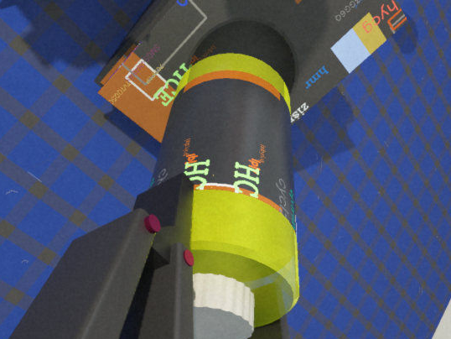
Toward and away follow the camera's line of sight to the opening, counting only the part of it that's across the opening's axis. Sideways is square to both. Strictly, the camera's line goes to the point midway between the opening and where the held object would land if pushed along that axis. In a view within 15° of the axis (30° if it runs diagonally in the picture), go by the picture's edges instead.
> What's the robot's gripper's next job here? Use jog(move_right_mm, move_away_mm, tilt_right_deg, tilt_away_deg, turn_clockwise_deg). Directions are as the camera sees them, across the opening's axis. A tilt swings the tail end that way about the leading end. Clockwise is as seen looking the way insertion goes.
jog(12.0, -0.6, 19, -5, 0)
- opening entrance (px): [242, 80]
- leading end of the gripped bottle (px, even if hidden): [232, 104]
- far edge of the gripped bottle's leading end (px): [255, 141]
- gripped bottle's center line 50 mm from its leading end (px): [225, 167]
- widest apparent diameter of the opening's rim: 114 px
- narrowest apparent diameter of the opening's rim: 104 px
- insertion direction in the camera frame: [-0.16, -0.57, 0.81]
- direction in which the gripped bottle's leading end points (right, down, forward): [0.09, -0.75, 0.65]
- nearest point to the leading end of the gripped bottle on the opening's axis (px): [250, 92]
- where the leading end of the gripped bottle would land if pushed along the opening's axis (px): [225, 92]
